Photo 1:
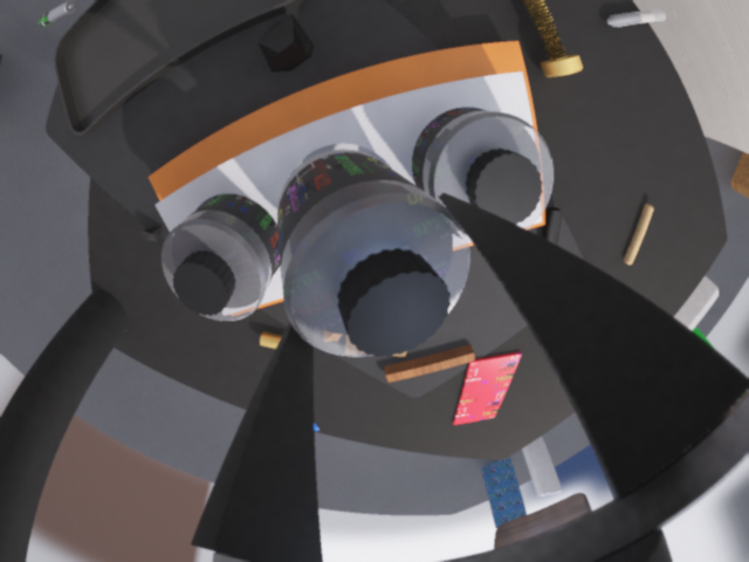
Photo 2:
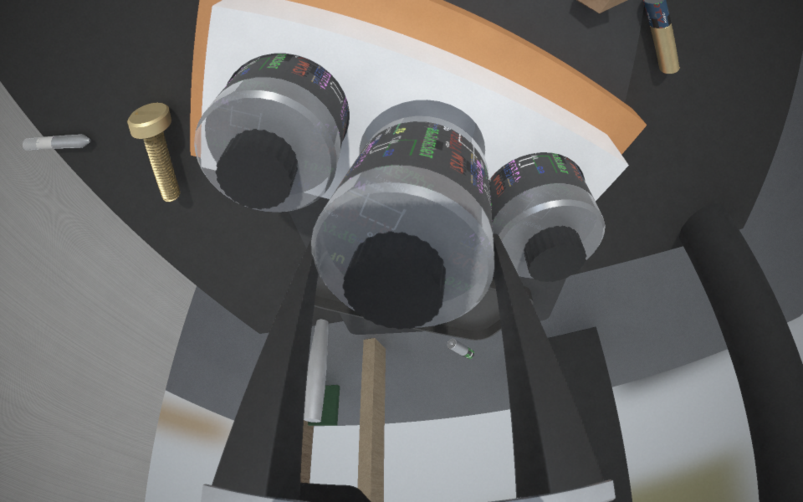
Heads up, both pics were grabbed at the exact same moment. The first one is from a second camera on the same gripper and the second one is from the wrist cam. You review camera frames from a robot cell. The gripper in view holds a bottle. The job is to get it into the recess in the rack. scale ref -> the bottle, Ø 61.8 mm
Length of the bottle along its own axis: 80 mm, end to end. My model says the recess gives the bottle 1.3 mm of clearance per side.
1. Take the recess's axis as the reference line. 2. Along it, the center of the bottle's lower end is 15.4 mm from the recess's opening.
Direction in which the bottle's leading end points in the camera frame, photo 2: [0.17, -0.62, 0.77]
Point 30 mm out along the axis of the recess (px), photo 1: x=339, y=223
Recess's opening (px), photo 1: x=342, y=202
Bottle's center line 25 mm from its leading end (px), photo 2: x=416, y=202
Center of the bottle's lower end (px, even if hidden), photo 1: x=340, y=210
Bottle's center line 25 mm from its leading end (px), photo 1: x=352, y=231

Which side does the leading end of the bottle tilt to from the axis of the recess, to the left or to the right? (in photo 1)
Left

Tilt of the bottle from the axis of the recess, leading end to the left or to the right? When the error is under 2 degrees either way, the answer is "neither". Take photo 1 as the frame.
Left
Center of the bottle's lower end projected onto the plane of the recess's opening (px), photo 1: x=341, y=200
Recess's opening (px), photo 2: x=422, y=156
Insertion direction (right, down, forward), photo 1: [-0.04, -0.55, 0.83]
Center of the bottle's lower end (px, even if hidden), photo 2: x=423, y=176

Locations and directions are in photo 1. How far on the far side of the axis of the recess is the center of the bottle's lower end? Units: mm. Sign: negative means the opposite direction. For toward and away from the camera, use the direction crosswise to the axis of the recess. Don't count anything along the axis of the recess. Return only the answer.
-1
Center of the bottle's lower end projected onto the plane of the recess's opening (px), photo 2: x=422, y=157
